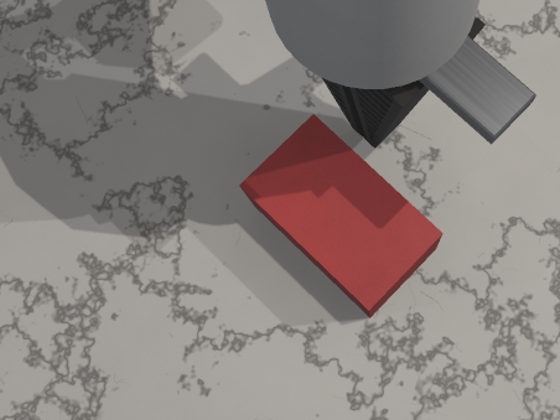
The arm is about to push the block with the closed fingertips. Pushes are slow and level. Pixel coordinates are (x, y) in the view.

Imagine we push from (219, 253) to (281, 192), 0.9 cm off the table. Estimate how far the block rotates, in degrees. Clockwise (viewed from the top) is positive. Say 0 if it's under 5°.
23
